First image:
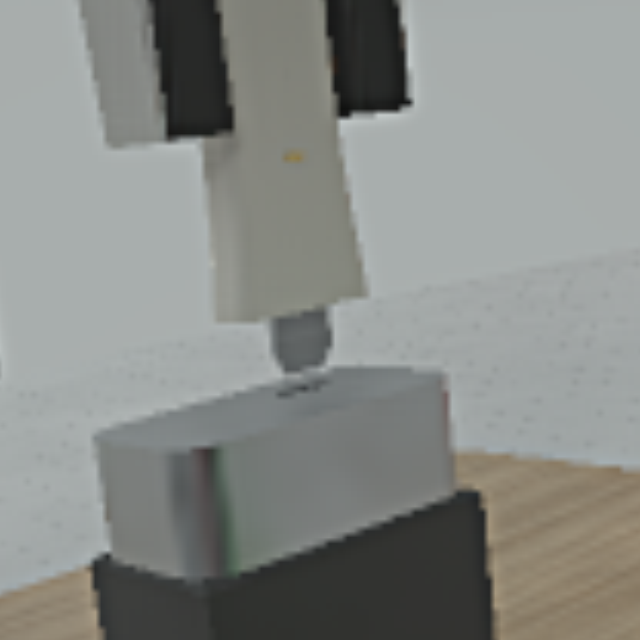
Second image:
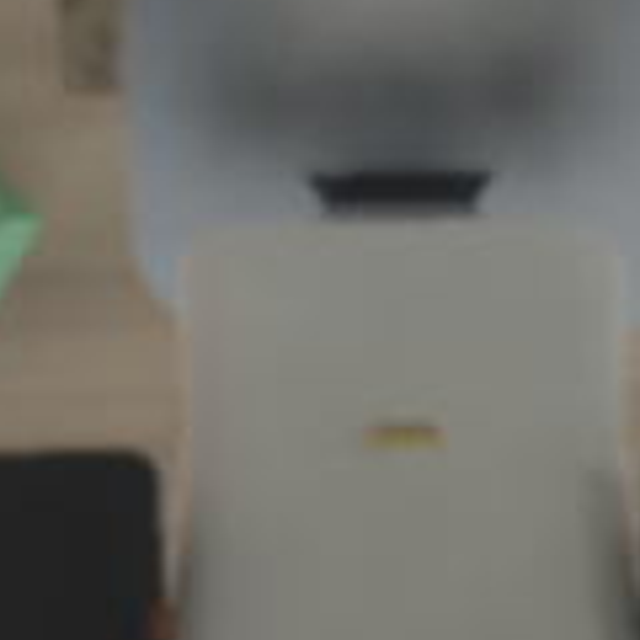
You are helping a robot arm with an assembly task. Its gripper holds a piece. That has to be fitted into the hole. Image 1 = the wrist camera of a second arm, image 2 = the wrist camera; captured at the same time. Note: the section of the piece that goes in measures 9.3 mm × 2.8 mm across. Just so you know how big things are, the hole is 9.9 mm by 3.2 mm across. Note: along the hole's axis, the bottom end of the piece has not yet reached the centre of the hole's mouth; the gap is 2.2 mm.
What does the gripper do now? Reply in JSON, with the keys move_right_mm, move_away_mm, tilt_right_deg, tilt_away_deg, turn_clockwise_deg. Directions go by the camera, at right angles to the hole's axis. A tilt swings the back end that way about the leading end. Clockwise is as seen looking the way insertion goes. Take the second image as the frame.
{"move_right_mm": 0.0, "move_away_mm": -0.1, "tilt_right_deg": 0, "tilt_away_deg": 0, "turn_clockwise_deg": 0}
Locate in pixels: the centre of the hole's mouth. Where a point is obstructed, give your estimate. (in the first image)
(303, 388)
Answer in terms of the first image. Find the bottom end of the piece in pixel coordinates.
(300, 370)
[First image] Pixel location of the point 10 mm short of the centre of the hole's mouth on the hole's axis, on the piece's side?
(293, 309)
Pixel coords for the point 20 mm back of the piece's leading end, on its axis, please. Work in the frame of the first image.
(280, 212)
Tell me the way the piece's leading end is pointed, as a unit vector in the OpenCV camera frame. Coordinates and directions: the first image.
[0.13, 0.96, 0.23]
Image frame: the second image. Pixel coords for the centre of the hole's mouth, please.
(400, 199)
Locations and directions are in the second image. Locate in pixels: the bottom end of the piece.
(400, 222)
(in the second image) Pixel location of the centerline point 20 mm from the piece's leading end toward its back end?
(403, 434)
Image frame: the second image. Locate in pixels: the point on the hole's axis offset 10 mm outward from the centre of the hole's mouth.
(401, 296)
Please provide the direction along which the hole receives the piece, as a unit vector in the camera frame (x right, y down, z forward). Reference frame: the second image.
[0.01, -0.44, 0.90]
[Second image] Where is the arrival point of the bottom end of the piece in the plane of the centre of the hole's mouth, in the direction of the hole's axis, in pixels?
(399, 201)
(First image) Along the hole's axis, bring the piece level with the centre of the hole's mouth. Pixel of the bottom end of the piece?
(302, 387)
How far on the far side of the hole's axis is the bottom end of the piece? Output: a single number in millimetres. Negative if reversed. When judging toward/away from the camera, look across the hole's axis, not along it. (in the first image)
0.1
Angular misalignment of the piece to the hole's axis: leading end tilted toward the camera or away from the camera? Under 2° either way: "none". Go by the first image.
none
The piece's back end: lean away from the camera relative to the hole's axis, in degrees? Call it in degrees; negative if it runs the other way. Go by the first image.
-0.1
